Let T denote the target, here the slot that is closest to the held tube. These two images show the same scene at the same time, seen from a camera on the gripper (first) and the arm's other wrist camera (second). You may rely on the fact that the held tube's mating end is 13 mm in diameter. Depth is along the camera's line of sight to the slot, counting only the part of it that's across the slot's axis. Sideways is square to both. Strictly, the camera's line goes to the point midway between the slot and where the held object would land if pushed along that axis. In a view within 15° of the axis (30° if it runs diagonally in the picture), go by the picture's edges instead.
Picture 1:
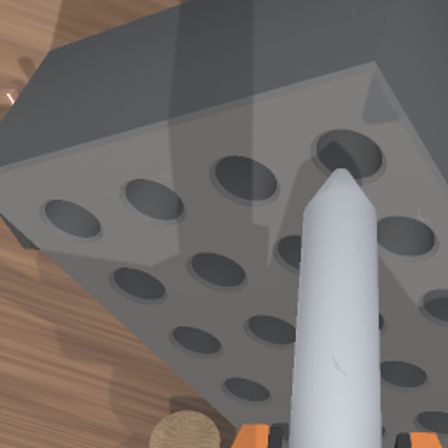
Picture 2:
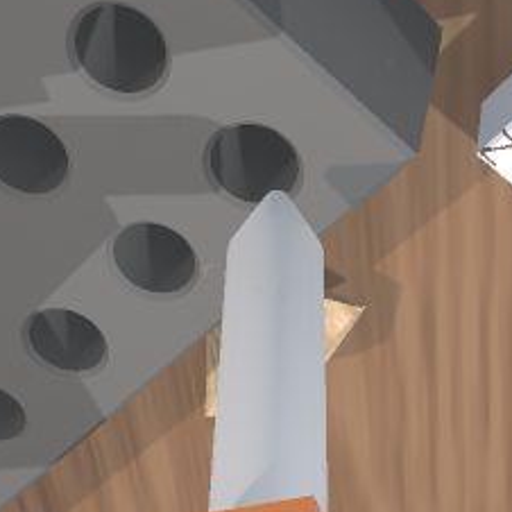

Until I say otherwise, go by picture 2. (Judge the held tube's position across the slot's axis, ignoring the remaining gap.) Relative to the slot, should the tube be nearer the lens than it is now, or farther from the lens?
Farther

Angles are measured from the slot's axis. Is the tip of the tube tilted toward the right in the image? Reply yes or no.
no

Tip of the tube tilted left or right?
Left

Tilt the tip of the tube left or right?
Right

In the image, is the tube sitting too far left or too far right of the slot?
Right

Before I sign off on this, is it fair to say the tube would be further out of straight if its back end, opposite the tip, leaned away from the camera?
Yes
